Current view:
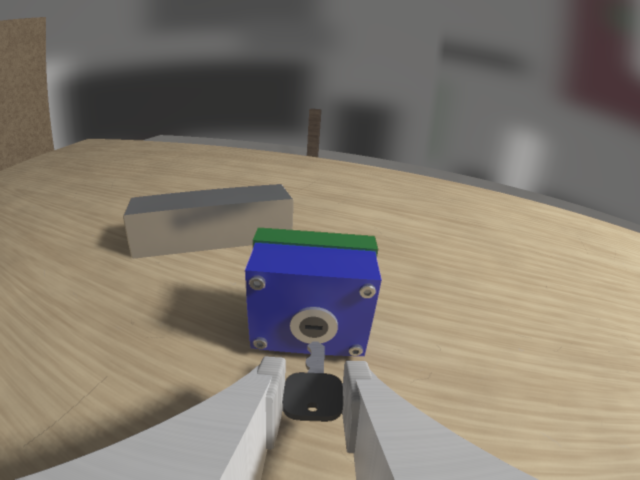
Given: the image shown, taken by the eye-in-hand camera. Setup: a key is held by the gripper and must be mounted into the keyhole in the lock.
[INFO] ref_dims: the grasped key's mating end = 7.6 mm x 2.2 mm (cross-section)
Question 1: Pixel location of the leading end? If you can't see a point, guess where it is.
(315, 343)
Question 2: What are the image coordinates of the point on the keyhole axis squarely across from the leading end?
(312, 344)
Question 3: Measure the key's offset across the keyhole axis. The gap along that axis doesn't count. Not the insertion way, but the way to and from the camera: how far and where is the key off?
1.0 mm too close to the camera
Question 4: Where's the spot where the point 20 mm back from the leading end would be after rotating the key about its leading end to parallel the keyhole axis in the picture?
(313, 379)
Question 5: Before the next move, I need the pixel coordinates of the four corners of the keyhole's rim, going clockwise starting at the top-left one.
(305, 324), (322, 326), (322, 330), (304, 328)
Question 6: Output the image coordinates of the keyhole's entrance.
(313, 327)
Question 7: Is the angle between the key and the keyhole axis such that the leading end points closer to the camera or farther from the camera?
farther
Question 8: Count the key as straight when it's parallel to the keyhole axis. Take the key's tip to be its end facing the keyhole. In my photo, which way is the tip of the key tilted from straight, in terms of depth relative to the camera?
Away from the camera
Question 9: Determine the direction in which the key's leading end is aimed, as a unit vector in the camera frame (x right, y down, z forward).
[0.03, -0.39, 0.92]
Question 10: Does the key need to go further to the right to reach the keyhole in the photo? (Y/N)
N
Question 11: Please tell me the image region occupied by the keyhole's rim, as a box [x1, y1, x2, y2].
[304, 324, 322, 330]
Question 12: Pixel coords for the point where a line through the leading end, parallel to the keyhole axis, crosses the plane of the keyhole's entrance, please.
(316, 326)
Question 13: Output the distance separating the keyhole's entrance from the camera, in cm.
15.6 cm
